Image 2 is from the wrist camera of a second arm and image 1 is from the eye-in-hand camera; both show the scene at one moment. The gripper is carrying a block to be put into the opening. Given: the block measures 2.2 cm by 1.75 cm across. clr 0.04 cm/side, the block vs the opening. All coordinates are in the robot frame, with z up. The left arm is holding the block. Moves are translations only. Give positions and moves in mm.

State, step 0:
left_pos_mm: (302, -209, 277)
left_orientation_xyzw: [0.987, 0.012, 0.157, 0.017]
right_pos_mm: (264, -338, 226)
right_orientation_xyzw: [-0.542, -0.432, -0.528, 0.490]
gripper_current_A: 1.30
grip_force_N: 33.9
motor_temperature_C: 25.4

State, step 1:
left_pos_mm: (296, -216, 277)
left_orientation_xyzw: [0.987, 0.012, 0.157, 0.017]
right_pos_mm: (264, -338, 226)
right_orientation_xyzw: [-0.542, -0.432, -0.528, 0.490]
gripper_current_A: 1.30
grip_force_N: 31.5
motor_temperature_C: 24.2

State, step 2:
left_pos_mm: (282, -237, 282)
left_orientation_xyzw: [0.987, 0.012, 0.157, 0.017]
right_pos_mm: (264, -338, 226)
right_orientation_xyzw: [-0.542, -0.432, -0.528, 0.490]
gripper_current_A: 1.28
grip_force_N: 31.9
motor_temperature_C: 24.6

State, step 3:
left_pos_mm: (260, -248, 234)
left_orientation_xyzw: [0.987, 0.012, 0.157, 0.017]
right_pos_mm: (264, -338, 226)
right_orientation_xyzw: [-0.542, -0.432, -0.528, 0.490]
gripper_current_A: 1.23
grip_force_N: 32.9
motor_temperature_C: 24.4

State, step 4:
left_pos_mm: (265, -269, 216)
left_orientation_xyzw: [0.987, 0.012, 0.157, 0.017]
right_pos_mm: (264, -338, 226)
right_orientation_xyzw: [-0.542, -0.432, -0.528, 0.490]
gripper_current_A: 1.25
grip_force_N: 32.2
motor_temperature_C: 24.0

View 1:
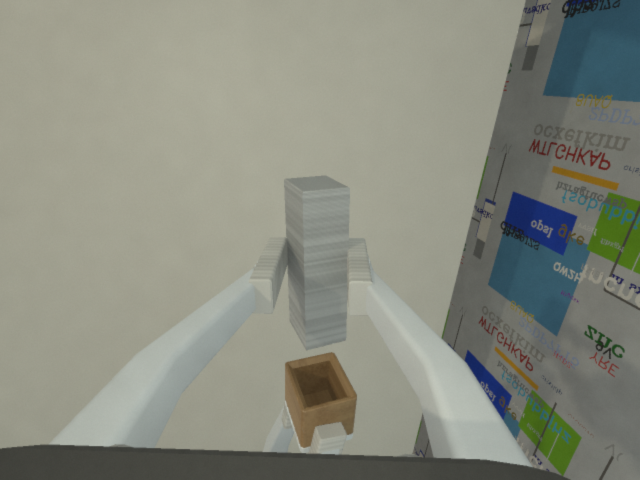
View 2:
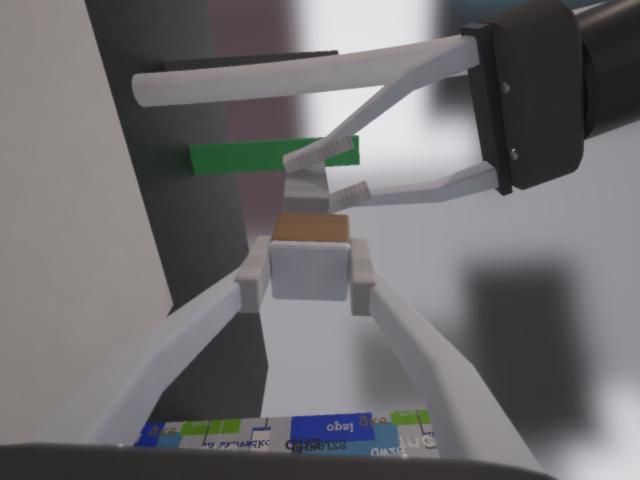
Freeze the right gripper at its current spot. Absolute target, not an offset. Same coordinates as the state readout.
(264, -338, 226)
